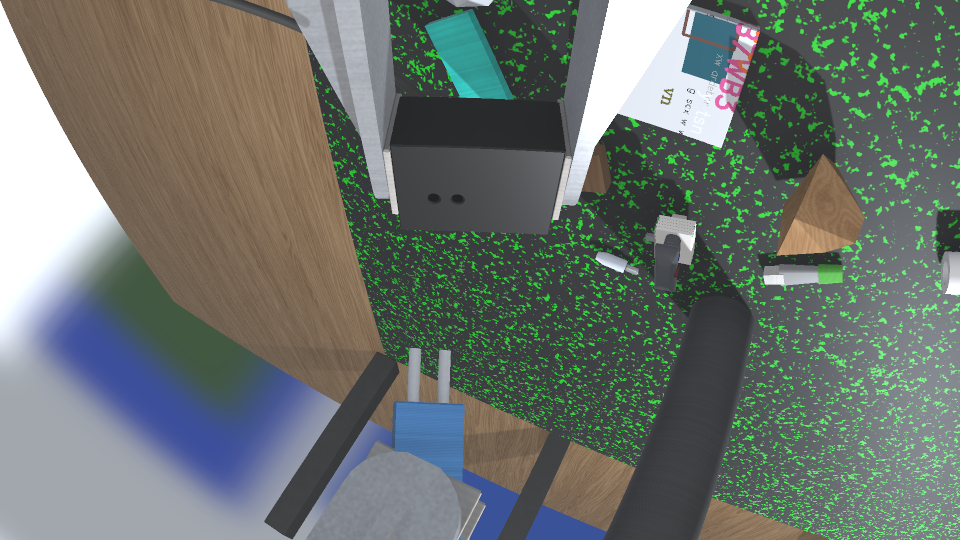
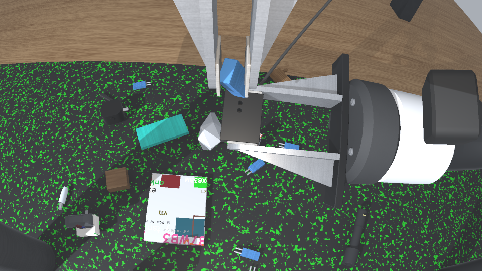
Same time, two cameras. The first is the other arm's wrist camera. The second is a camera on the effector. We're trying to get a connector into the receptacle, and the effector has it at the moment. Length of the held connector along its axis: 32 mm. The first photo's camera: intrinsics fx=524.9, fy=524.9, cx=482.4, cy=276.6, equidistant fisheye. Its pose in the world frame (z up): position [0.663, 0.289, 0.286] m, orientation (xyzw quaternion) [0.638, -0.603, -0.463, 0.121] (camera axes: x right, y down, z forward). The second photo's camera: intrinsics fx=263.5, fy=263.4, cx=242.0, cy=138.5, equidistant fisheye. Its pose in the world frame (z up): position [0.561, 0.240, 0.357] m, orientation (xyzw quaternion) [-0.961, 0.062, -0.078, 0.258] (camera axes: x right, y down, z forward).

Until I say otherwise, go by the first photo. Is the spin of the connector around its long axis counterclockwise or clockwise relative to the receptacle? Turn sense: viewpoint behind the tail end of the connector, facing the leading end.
clockwise
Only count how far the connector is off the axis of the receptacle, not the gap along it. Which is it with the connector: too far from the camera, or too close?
Too close to the camera, 3.0 mm.
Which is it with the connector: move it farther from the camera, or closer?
Move it farther from the camera, 3.0 mm.
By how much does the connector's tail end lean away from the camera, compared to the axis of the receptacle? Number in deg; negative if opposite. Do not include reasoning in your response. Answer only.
19
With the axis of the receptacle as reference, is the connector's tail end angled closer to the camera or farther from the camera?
farther
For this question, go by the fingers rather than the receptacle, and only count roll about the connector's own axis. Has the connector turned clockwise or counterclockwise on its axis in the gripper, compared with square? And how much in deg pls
18° clockwise
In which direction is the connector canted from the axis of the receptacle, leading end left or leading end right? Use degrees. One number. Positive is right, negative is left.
-2
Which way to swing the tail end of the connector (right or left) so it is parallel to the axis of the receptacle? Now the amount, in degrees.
2° left
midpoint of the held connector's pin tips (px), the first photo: (430, 349)
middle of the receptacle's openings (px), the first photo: (445, 199)
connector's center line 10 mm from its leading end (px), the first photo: (427, 408)
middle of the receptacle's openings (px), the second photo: (239, 106)
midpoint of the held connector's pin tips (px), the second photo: (247, 91)
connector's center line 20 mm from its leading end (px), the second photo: (236, 79)
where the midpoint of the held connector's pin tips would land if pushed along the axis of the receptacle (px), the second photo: (244, 106)
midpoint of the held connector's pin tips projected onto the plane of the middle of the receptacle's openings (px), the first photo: (443, 189)
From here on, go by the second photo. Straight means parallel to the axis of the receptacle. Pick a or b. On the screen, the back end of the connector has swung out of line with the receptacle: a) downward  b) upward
b
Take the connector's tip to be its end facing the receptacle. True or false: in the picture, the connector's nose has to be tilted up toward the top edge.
True
